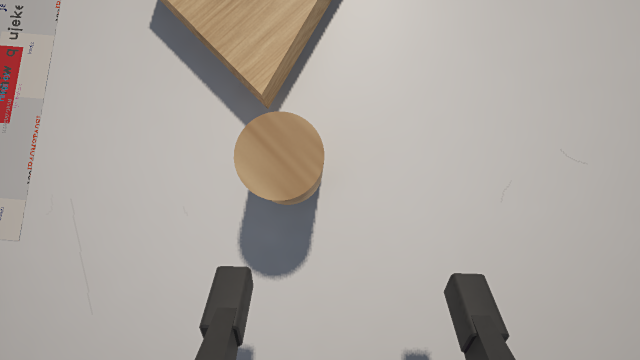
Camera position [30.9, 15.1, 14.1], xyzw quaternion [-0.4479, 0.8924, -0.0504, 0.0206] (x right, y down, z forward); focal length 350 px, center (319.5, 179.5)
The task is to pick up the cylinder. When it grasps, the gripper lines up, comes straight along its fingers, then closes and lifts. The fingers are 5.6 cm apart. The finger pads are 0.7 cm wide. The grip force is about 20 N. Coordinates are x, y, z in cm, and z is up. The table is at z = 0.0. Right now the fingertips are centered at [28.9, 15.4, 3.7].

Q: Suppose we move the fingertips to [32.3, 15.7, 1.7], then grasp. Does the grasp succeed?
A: No.
